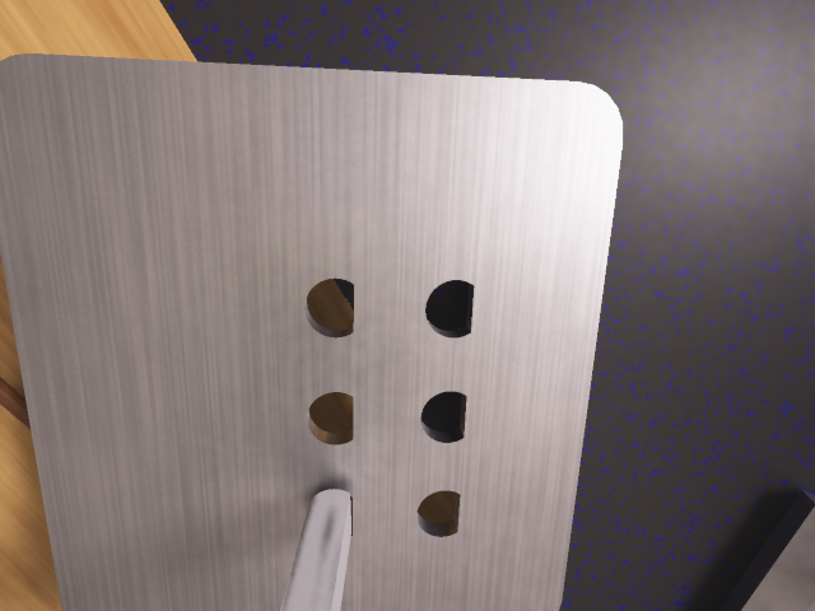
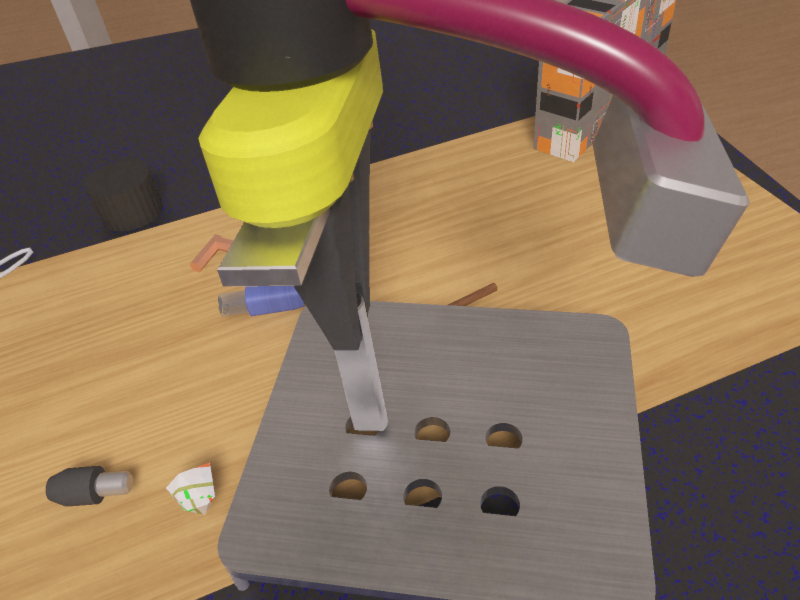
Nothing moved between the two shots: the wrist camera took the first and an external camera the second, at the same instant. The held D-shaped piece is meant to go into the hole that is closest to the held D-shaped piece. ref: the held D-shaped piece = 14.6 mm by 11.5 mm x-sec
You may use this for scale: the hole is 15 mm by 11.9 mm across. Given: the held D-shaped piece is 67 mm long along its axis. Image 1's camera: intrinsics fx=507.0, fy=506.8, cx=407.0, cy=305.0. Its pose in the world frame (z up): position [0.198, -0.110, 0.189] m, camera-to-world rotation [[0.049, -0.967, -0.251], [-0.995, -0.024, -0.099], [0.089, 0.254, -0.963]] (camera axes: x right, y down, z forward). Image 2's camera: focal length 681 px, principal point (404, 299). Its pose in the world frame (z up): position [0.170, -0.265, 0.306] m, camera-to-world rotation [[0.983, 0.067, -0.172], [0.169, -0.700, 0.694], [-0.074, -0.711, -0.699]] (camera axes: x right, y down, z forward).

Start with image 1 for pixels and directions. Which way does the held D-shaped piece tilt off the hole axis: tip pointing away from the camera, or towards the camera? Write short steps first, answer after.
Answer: If it were straight, the held D-shaped piece would be seen about 37° from end-on
It's seen about 41° from end-on
Its tail end leans 41 - 37 = 4° away from the camera, so its tip points towards the camera
Answer: Towards
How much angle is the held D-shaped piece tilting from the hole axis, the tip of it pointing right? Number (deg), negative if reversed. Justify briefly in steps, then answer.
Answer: Tip at (335, 510)
20 mm back along its center line: (324, 570)
If it were straight, that would be at (331, 566)
The difference has a component of 7.3 px left
At about 4.38 px/mm, that's 7.3 / 4.38 = 1.7 mm
Its tail end leans asin(1.7 / 20) = 5° that way, so its tip points right
Answer: 5
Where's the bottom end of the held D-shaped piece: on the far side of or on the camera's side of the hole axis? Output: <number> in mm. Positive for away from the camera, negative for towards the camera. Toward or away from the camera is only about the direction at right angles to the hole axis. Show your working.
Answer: Image 1: tip at (335, 510), hole at (336, 517)
Image 2: tip at (370, 423), hole at (362, 425)
Let g be the gap along the axis, d the offset away from image 1's camera, and s the offset to the right in image 1
s ≈ -0.3 mm
In image 1 it looks -1.7 mm out along the axis: 0.61 g + 0.8 d = -1.7
In image 2 it looks 3.4 mm across the axis (right is positive): -0.91 d - 0.41 s = 3.4
Solving: g = 1.9 mm, d = -3.6 mm
Answer: -3.6
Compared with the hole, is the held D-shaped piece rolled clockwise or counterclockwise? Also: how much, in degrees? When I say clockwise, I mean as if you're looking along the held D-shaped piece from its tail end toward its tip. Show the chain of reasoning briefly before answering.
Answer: Across its tip, its midline runs from (316, 510) to (354, 510)
Matched to the hole, that would run from (316, 509) to (354, 510)
So it's rolled about 2° counterclockwise
Answer: Counterclockwise, 2 deg
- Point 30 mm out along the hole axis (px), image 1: (330, 608)
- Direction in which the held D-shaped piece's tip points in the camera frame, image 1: [0.00, -0.31, 0.95]
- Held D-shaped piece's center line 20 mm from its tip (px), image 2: (363, 391)
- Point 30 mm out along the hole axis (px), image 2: (353, 381)
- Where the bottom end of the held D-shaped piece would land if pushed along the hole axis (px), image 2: (371, 426)
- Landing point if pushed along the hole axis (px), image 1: (336, 505)
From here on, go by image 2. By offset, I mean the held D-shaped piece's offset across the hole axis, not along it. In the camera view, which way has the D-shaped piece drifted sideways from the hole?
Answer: To the right
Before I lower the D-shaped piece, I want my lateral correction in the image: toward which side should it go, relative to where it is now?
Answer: The left.
